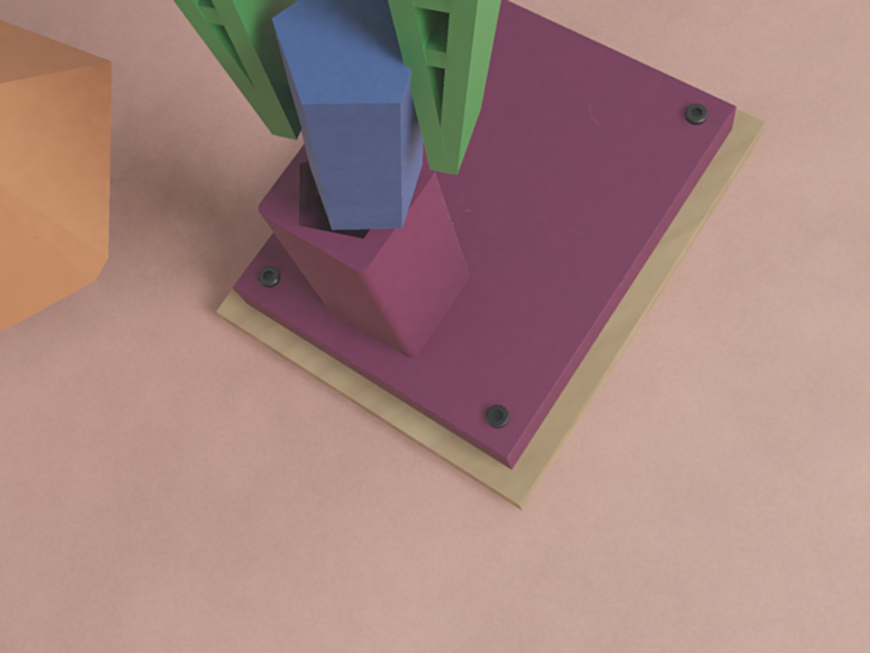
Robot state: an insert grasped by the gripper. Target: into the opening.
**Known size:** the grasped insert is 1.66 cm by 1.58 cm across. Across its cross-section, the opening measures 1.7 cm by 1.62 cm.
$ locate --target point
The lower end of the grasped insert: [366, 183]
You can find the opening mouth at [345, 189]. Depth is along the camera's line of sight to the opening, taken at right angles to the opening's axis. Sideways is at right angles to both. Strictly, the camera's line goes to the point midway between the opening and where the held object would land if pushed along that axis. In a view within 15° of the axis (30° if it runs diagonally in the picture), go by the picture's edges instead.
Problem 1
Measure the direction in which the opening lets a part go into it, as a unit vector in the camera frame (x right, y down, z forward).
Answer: [0.16, 0.33, 0.93]
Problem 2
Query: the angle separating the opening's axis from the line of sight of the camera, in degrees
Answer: 30°
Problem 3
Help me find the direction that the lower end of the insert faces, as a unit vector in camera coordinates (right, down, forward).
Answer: [-0.03, 0.20, 0.98]
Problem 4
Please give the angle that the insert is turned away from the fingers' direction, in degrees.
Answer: 15°
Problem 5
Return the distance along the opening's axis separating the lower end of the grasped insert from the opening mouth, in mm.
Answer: 3 mm
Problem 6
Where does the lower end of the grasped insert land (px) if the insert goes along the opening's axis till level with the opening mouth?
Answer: [371, 193]
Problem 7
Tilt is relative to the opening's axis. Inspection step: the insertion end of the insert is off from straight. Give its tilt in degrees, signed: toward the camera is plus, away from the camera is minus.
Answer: -12°
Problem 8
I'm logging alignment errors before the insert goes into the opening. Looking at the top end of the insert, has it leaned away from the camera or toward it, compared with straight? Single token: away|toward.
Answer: toward
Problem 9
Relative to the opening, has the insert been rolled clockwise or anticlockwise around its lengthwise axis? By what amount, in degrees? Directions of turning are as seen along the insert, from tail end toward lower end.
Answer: Anticlockwise, 17°
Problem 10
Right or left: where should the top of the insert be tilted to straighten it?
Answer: left
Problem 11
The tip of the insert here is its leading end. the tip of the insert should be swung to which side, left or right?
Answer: right
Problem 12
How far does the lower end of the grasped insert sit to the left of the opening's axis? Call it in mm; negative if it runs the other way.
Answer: -3
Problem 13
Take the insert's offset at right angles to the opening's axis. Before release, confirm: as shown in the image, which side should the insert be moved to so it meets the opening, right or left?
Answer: Left
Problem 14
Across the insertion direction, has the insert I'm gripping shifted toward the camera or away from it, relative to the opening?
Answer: It has shifted toward the camera.
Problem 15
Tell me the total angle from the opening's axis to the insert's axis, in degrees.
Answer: 13°
